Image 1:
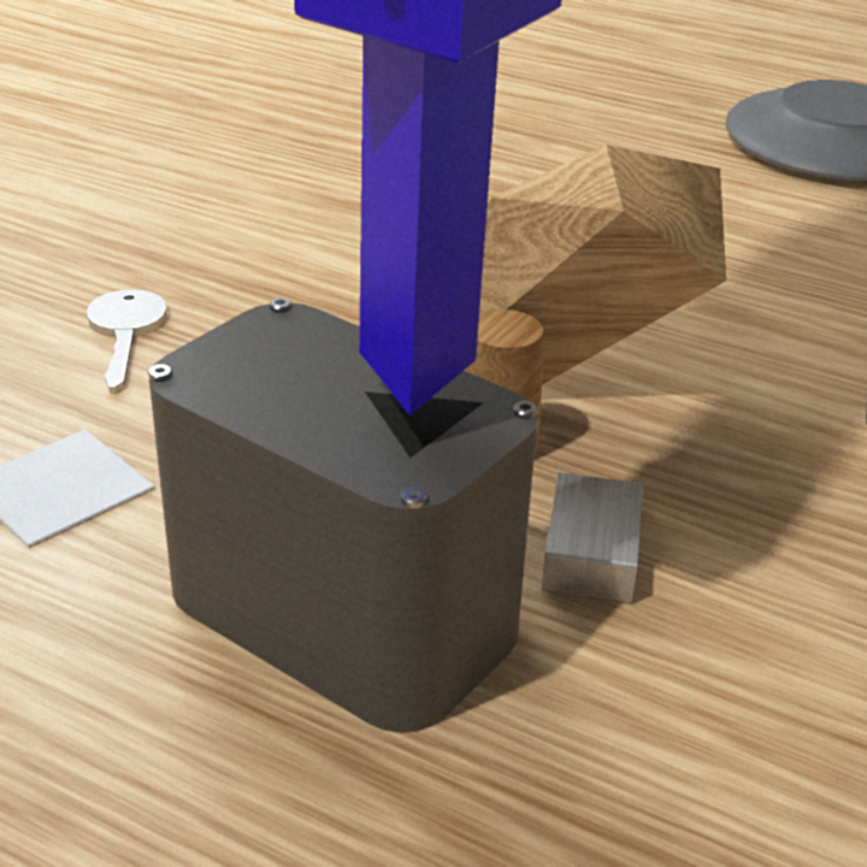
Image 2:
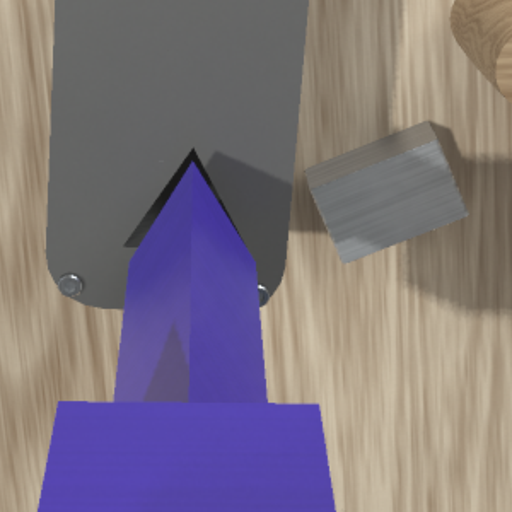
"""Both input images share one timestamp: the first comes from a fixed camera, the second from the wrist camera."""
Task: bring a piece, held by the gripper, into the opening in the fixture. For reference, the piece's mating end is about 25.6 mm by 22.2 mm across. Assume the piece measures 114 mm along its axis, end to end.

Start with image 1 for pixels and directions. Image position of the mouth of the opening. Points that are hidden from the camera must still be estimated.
(419, 416)
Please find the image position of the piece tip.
(414, 380)
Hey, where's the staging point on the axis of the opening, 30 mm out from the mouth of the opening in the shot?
(423, 295)
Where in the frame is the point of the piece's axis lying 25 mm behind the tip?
(419, 278)
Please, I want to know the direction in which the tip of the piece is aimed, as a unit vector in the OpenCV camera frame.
[-0.04, 0.80, 0.59]
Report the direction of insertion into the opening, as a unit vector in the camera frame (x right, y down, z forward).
[-0.03, 0.82, 0.58]
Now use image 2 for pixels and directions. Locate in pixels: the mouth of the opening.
(188, 216)
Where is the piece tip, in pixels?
(192, 225)
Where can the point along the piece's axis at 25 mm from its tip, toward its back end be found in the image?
(191, 293)
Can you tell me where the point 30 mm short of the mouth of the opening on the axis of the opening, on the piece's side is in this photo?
(188, 291)
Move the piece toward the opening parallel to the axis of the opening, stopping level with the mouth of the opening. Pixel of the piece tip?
(192, 207)
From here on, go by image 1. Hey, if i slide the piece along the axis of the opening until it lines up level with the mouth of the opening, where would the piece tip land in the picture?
(414, 411)
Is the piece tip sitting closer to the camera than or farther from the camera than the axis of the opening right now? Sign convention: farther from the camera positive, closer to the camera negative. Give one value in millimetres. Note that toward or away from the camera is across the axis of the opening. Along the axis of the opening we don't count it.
+2
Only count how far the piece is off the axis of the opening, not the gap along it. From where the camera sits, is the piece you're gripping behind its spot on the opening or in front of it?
Behind
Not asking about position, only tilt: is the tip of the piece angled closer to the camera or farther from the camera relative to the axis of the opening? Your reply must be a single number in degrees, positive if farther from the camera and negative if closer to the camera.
+1
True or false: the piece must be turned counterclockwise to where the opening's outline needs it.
False
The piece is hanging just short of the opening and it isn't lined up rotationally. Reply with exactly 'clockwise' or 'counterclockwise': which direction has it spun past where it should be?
counterclockwise
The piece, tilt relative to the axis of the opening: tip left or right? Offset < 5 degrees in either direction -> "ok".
ok
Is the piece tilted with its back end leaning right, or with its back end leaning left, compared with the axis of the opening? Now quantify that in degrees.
1 degree right
